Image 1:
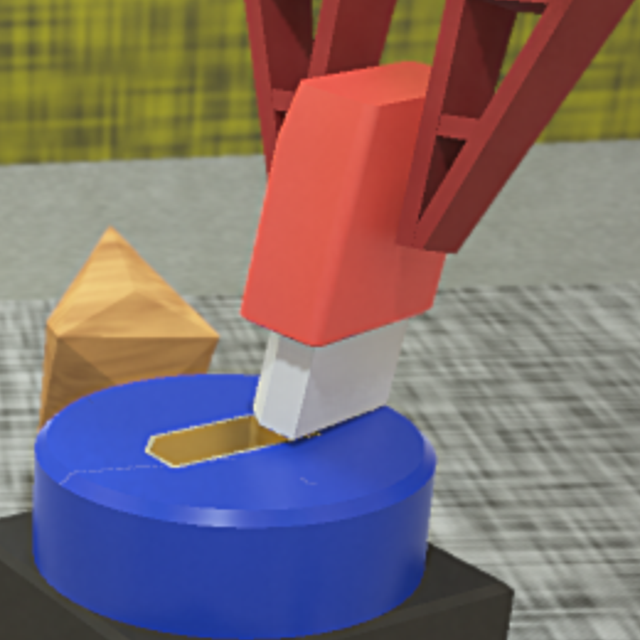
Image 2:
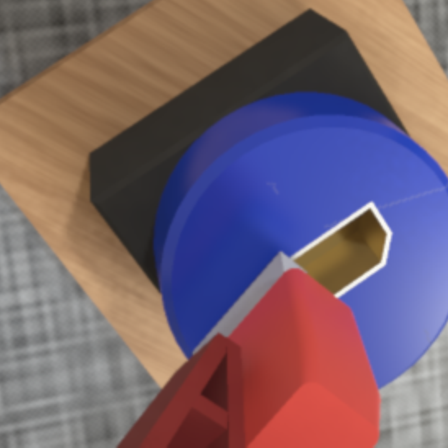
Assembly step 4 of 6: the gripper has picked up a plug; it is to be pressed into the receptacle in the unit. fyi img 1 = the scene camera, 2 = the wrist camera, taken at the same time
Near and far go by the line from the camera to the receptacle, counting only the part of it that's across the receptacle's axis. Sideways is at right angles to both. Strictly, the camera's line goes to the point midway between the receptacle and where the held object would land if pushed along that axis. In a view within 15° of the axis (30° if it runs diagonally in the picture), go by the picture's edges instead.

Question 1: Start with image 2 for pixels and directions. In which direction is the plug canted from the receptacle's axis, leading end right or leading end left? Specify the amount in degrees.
Right, 6°
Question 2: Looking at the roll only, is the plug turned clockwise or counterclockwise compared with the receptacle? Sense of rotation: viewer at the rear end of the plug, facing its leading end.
Counterclockwise
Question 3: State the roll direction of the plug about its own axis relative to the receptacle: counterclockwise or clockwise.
Counterclockwise
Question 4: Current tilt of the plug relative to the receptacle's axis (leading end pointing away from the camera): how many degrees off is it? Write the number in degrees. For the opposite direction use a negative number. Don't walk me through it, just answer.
6
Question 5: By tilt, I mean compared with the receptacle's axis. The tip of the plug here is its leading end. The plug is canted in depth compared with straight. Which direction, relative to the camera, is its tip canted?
Away from the camera
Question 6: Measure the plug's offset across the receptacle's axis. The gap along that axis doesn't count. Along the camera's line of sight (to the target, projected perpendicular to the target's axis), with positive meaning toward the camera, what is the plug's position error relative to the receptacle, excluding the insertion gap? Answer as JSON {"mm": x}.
{"mm": -1}
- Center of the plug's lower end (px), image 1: [312, 410]
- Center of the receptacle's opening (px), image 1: [224, 438]
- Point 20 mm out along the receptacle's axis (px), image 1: [234, 276]
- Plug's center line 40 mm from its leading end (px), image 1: [393, 83]
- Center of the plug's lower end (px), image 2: [258, 317]
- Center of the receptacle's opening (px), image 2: [328, 267]
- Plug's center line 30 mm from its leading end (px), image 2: [268, 432]
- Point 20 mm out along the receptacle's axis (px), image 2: [368, 333]
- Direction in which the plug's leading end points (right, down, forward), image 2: [-0.09, -0.15, 0.98]
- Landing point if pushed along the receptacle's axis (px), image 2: [256, 313]
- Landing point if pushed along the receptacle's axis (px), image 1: [312, 420]
